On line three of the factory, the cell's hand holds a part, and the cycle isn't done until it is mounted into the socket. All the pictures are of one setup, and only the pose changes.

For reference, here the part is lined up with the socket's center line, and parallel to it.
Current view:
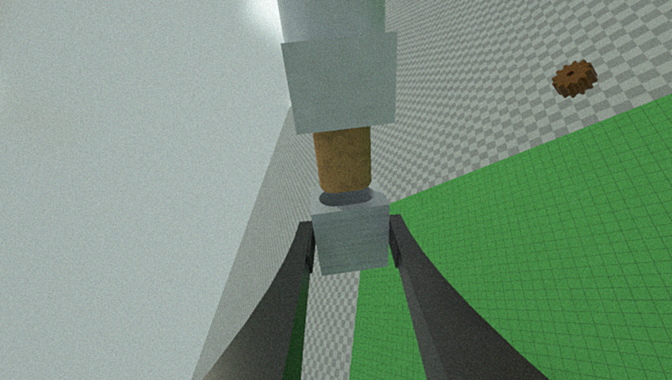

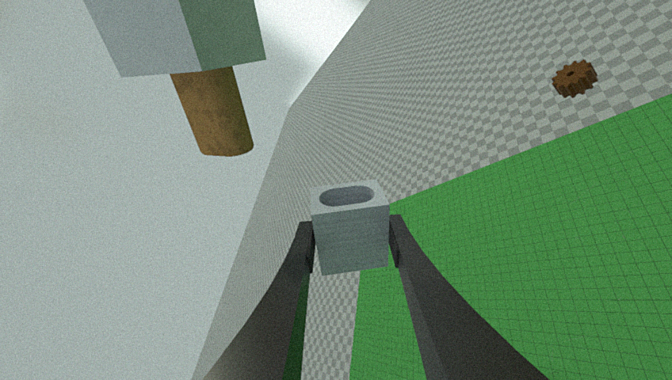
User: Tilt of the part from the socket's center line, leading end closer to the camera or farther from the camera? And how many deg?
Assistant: farther, 1°
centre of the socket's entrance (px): (346, 195)

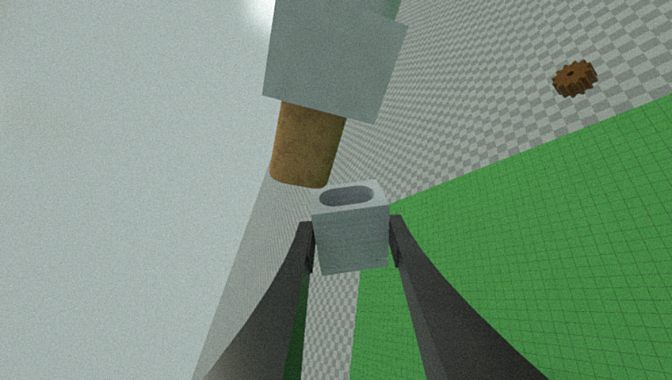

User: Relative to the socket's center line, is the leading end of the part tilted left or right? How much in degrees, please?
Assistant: left, 21°

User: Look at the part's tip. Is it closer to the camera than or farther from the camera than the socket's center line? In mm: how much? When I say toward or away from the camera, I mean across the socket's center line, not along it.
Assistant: closer, 6.4 mm

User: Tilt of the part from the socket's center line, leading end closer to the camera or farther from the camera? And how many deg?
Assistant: closer, 1°
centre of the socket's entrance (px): (346, 195)

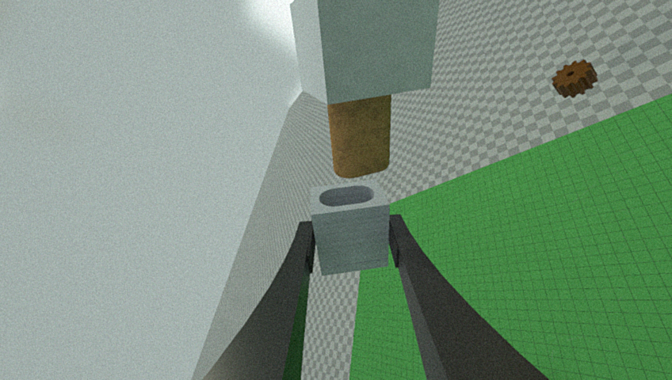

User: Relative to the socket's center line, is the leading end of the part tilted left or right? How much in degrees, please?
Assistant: 0°

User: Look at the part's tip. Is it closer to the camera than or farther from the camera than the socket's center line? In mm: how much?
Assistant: closer, 4.6 mm

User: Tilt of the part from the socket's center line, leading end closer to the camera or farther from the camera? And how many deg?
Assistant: 0°
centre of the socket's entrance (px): (346, 195)

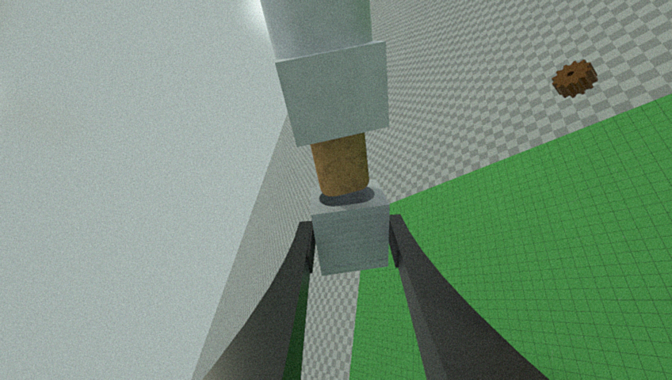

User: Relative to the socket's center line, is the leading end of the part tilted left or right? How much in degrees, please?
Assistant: right, 4°

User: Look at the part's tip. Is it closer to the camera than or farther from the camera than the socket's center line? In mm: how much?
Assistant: farther, 2.3 mm

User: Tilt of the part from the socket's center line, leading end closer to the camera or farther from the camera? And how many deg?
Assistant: farther, 3°
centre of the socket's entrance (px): (346, 195)

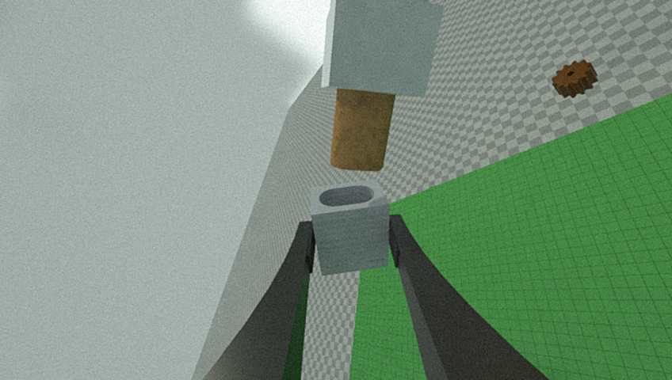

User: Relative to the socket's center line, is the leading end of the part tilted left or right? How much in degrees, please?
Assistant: left, 11°

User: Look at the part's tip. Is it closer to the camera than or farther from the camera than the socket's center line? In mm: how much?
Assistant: farther, 0.2 mm

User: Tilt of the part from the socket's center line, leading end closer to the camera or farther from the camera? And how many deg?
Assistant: closer, 10°
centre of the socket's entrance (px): (346, 195)

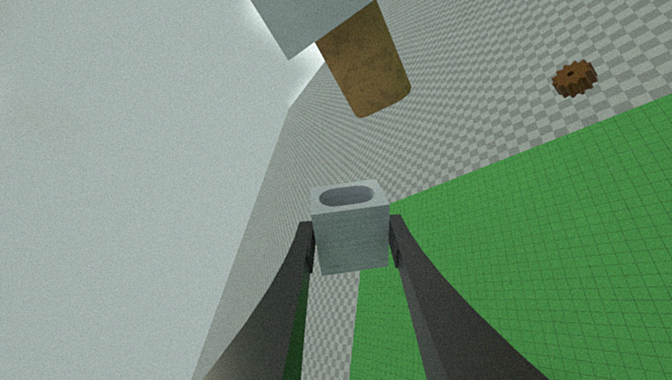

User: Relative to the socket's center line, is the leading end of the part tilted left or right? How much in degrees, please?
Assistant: right, 25°

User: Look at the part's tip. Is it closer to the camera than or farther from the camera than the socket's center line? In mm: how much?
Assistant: farther, 2.0 mm

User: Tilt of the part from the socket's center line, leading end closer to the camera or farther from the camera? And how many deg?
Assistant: farther, 5°
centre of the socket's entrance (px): (346, 195)
